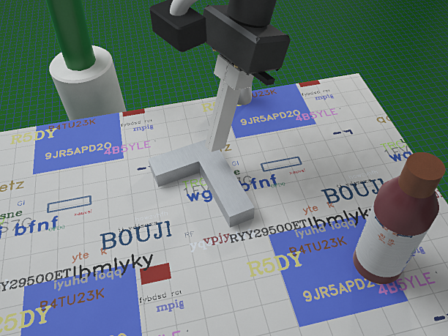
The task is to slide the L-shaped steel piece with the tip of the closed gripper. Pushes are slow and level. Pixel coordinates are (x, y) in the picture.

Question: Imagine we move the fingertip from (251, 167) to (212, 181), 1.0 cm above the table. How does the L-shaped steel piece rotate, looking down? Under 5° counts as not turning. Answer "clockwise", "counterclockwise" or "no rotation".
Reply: clockwise
